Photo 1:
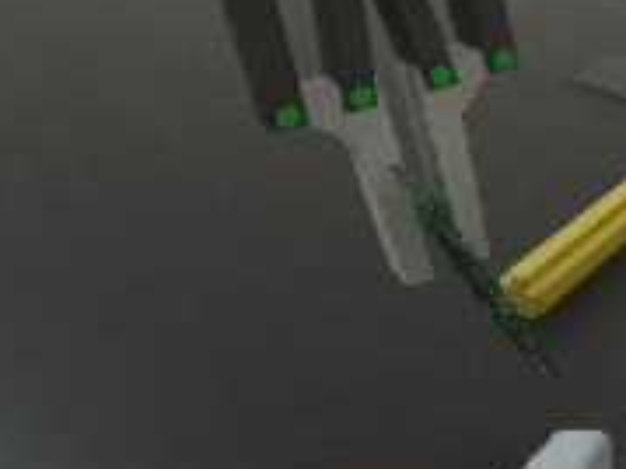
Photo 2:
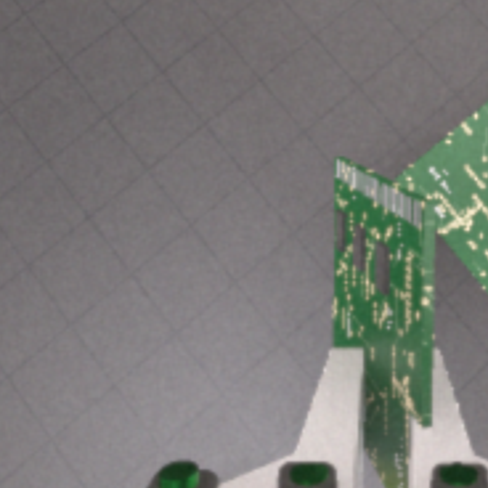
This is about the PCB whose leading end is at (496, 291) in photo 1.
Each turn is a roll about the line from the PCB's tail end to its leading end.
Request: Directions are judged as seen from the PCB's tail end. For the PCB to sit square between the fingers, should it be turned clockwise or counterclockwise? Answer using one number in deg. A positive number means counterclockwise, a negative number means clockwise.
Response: 17.3
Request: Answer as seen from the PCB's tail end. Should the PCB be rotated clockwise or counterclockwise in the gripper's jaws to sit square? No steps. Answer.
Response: Counterclockwise
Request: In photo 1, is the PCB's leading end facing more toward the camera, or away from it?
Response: Toward
